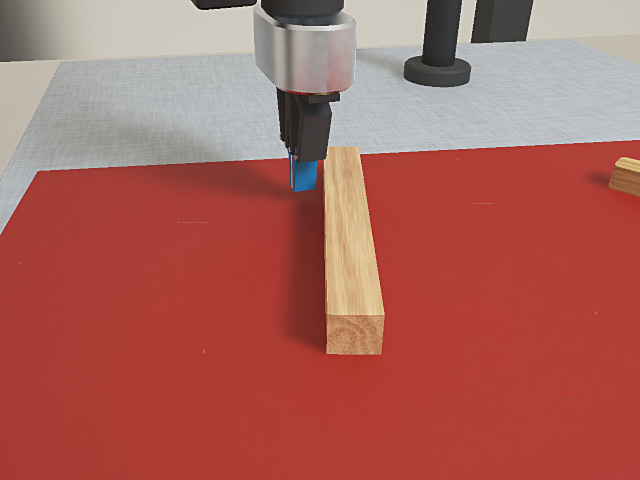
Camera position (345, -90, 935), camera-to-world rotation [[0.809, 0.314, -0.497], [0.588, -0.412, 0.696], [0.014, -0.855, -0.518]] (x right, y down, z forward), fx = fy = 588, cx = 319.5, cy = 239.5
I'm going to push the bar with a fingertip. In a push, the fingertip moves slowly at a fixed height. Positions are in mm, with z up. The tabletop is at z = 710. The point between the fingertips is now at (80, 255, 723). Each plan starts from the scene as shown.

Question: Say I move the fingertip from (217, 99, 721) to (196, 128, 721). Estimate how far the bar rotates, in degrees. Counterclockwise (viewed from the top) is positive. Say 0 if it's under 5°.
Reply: 0

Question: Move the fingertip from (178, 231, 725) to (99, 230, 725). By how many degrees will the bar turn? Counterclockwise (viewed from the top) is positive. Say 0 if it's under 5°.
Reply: 22

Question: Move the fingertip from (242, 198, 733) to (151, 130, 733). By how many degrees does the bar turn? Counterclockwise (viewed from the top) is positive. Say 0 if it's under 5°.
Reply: -31
